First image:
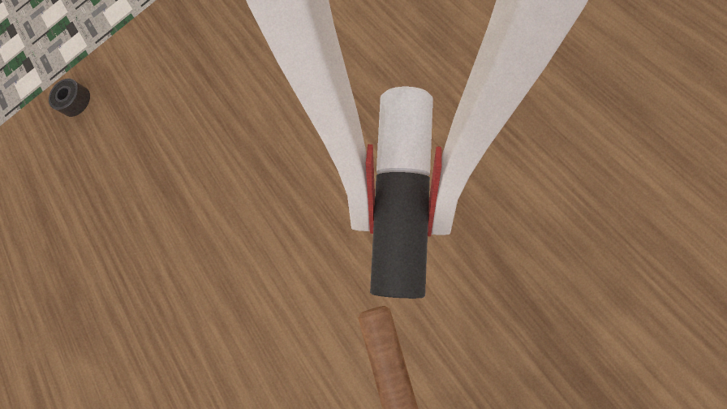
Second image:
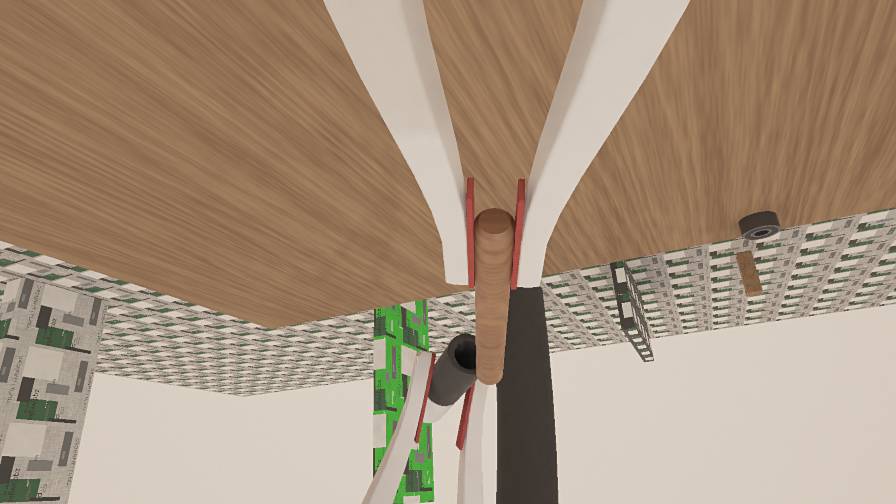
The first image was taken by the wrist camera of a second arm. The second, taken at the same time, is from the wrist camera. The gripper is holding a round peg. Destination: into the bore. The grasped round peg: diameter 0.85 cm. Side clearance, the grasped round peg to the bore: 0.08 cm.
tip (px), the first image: (372, 309)
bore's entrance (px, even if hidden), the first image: (397, 295)
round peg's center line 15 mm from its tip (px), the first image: (389, 368)
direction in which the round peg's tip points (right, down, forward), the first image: [-0.27, -0.95, 0.13]
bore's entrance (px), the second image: (469, 353)
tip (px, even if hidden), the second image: (489, 373)
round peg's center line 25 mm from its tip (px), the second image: (490, 339)
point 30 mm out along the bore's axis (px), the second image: (501, 314)
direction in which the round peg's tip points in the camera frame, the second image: [0.05, 0.57, 0.82]
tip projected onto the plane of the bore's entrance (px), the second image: (486, 377)
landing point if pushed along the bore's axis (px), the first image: (373, 296)
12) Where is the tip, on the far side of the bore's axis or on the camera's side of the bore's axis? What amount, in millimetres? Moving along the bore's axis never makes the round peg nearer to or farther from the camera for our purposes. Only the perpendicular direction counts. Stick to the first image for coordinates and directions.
camera's side, 6.9 mm
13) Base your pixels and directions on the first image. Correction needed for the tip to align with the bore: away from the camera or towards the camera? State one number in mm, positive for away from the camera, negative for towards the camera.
6.9
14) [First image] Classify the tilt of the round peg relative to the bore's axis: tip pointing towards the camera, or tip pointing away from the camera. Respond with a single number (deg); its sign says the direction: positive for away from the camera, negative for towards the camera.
1
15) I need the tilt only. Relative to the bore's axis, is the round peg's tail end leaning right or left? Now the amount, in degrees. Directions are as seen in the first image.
right, 19°
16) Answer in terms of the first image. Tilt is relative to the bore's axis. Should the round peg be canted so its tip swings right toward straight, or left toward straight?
Right
